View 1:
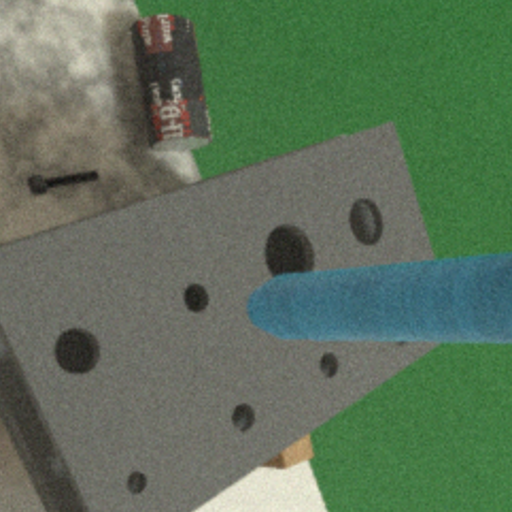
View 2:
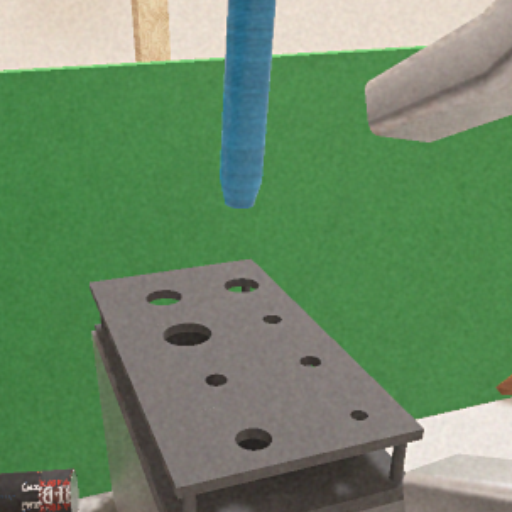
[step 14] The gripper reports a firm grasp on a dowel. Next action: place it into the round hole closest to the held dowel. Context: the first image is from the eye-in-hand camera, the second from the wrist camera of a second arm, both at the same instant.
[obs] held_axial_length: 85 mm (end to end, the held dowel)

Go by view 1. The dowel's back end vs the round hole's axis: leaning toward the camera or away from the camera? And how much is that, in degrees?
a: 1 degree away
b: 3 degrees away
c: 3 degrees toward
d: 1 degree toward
c
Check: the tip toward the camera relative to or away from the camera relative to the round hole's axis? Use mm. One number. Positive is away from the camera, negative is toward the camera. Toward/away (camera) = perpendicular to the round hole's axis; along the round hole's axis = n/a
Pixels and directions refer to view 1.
2.9
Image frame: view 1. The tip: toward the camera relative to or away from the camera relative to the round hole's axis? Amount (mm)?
2.9 mm away
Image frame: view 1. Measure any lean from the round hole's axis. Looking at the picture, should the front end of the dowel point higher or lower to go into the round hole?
lower
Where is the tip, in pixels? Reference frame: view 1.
(265, 307)
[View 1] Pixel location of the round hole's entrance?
(77, 351)
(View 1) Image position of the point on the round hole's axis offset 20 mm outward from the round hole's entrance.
(109, 347)
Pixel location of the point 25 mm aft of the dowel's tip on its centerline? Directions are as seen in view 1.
(344, 304)
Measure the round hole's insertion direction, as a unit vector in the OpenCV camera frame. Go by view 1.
[-0.69, 0.04, 0.73]
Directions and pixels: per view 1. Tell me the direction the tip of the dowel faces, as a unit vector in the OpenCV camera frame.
[-0.65, -0.03, 0.76]
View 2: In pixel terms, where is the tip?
(239, 203)
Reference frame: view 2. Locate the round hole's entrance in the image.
(253, 439)
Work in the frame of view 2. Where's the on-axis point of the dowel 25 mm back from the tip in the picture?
(244, 117)
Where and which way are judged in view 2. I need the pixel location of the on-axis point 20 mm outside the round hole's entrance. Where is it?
(253, 392)
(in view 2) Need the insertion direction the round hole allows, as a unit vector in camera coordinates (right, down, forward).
[0.02, 0.86, 0.50]
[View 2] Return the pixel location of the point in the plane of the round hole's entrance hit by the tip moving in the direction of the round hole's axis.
(240, 434)
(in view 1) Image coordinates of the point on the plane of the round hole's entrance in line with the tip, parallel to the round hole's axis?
(85, 334)
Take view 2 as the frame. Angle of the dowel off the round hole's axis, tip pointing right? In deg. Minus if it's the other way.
-4
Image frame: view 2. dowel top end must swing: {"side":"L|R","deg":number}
{"side":"L","deg":4}
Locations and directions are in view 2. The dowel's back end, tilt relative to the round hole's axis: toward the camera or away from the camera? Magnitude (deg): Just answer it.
3 degrees toward
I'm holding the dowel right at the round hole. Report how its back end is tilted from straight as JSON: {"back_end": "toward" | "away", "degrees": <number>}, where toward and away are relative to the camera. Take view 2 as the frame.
{"back_end": "toward", "degrees": 3}
